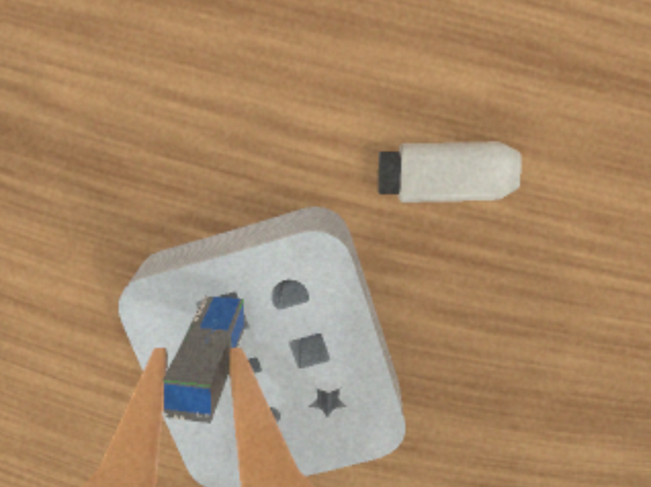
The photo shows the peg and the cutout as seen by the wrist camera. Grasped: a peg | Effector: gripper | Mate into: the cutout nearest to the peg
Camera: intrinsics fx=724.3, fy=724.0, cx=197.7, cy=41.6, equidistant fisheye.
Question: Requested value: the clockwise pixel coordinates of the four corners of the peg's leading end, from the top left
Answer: (204, 295), (243, 299), (243, 332), (205, 329)

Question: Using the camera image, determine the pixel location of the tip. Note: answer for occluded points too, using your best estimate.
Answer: (224, 314)

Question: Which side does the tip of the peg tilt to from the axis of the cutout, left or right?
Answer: right

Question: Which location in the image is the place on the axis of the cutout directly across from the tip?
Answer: (218, 326)

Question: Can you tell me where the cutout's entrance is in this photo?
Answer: (222, 315)

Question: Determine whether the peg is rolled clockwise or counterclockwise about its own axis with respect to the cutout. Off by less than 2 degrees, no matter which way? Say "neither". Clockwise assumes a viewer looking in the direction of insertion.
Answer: clockwise

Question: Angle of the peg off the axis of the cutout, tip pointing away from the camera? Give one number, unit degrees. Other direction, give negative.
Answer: -4

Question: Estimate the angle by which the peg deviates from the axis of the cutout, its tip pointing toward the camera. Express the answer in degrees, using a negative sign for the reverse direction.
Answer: 4

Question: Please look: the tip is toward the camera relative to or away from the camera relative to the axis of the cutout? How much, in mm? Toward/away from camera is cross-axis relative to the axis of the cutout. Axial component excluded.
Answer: 4.0 mm toward

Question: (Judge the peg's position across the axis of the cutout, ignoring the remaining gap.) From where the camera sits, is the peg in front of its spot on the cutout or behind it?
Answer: in front

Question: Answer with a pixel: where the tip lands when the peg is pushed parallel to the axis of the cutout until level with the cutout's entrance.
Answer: (227, 303)

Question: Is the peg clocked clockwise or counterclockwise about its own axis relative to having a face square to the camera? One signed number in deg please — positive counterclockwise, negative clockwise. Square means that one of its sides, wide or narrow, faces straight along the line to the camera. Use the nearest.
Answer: 20
